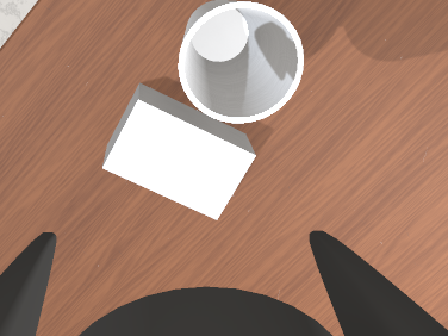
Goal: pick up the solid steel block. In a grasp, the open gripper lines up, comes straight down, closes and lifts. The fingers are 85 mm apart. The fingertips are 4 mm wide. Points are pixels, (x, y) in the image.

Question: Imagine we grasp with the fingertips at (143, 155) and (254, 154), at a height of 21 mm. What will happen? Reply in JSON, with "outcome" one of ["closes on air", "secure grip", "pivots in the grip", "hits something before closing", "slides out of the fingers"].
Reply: {"outcome": "hits something before closing"}
